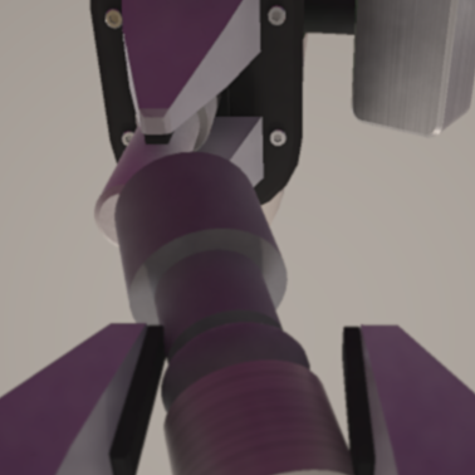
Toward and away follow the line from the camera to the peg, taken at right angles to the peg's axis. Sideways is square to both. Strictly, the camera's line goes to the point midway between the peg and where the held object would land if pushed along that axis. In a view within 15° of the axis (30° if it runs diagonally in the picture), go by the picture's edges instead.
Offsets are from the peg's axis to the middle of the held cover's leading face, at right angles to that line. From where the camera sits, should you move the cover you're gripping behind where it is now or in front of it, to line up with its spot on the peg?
Behind
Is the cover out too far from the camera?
No
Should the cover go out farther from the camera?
Yes
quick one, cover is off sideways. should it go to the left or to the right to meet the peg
to the left
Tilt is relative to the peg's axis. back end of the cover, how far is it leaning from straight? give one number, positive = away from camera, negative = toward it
+4°
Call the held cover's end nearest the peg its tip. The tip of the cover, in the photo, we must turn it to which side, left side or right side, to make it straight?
right
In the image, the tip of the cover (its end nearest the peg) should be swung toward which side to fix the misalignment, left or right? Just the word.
right
